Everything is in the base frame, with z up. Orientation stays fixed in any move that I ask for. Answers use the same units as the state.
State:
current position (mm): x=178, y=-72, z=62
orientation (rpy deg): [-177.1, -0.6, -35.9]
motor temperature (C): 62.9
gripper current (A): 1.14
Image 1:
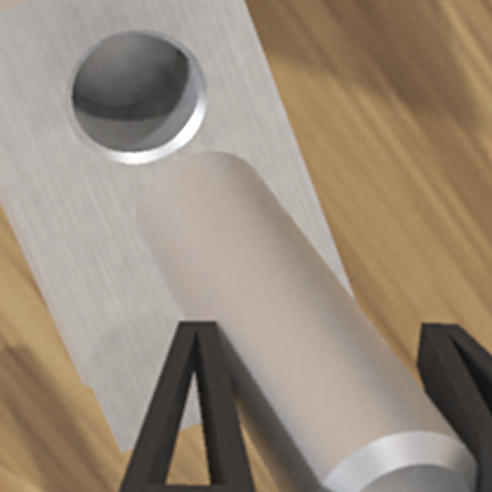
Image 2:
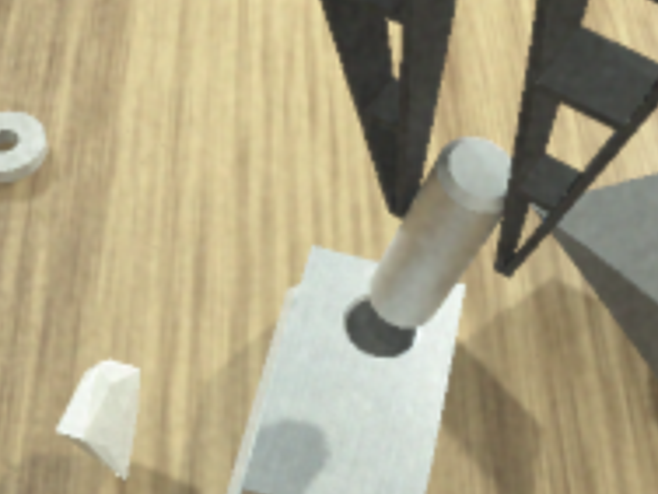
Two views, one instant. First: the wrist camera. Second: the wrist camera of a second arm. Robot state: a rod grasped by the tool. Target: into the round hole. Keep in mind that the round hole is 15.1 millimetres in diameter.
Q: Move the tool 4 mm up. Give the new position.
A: x=178, y=-72, z=66
